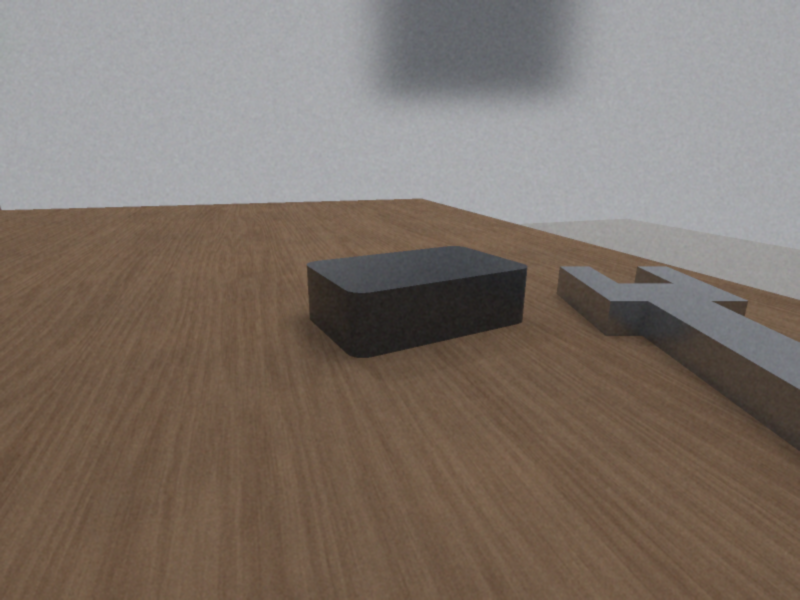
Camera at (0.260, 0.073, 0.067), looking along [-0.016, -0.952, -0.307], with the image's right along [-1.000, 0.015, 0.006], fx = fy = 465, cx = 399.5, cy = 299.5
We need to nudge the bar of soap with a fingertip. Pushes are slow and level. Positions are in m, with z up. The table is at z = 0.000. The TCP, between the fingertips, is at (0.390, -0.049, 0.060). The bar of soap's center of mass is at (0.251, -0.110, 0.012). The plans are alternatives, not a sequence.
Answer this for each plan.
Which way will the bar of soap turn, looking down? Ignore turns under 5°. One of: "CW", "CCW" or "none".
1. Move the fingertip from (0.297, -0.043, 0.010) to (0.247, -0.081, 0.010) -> none
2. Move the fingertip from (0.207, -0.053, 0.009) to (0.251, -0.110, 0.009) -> none
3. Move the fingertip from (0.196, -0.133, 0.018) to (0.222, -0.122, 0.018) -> none
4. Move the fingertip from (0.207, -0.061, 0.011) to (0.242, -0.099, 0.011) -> none
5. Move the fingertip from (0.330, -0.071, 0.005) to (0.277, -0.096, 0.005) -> none
